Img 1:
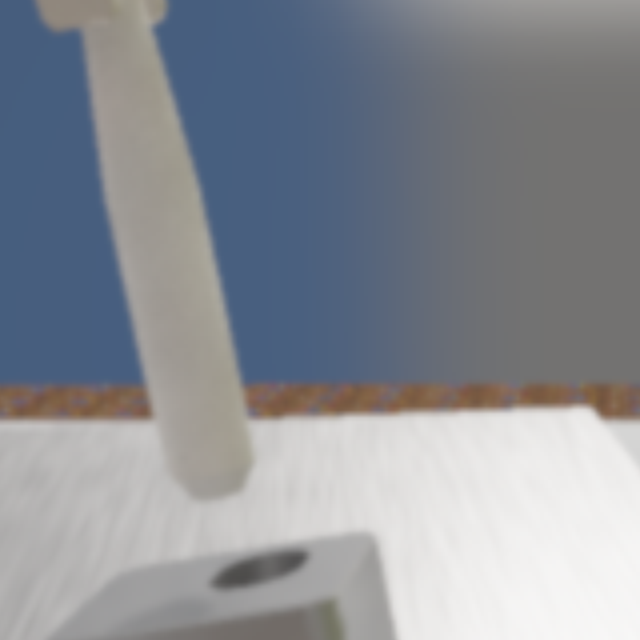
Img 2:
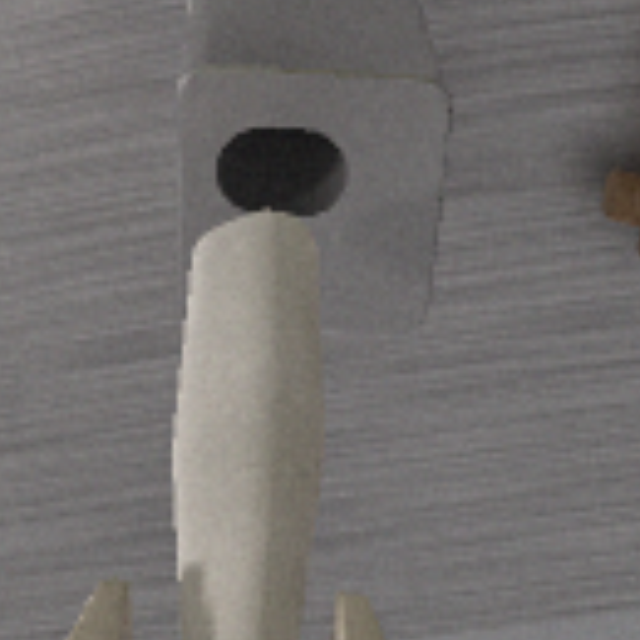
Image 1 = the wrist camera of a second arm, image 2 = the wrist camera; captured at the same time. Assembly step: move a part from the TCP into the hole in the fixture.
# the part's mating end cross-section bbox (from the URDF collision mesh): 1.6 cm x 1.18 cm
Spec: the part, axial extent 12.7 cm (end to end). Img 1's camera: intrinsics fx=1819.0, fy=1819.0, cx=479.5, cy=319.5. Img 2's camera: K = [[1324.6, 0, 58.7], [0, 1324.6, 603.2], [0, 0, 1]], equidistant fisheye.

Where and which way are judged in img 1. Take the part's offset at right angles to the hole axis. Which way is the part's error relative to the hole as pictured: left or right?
Left
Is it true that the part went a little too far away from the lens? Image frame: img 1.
Yes
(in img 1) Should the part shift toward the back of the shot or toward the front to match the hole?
Toward the front
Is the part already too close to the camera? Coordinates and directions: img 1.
No
